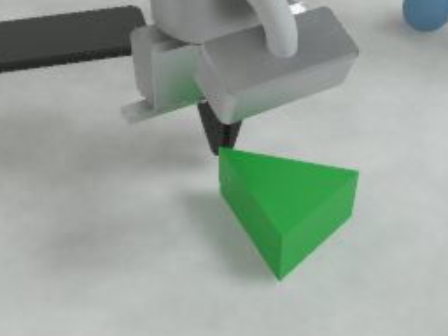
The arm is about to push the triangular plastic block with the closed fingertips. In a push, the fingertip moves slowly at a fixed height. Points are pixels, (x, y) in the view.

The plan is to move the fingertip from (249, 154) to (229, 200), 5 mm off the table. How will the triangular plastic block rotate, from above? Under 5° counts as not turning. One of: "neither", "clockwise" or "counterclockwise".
counterclockwise
